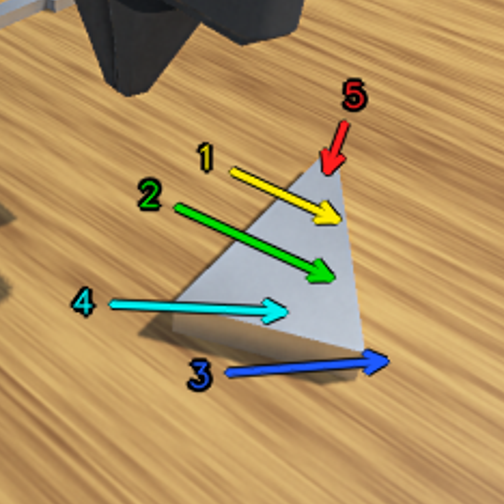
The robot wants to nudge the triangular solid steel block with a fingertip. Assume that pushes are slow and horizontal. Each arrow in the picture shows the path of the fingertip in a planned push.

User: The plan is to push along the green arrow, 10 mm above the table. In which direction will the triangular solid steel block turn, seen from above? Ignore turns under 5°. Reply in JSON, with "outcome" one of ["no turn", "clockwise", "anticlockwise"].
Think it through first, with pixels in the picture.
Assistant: The push goes from (178, 207) to (329, 277).
In the picture, it goes mostly right.
The center of mass is at (290, 271).
The push's line passes above the center of mass.
Pushing right, above the center of mass, turns it clockwise.
Answer: {"outcome": "clockwise"}
